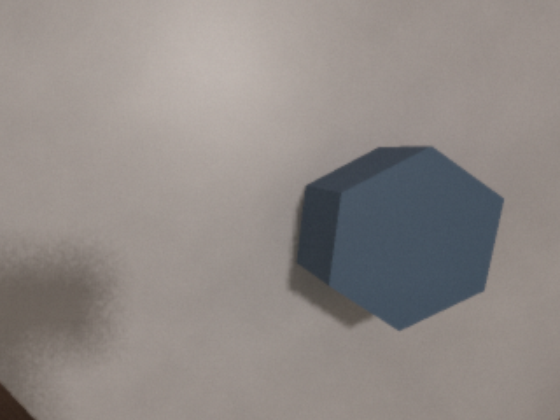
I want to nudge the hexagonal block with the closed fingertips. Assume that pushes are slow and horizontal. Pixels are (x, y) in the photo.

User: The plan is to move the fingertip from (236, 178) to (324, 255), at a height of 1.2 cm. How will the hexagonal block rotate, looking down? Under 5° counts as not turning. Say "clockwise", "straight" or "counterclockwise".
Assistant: counterclockwise
